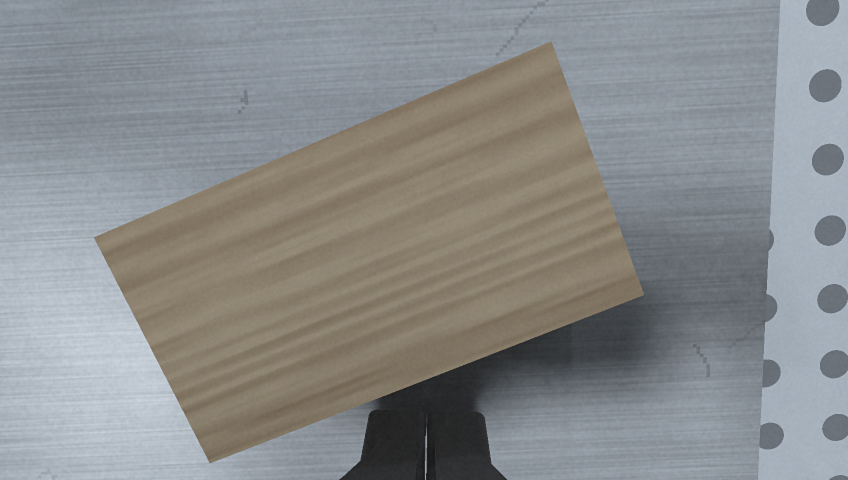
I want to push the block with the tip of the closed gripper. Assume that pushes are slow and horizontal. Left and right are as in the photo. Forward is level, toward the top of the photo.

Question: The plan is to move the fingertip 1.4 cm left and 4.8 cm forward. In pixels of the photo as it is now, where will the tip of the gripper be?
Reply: [331, 135]

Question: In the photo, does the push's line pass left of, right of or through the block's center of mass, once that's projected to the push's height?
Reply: Left of it

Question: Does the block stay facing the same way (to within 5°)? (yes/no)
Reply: no
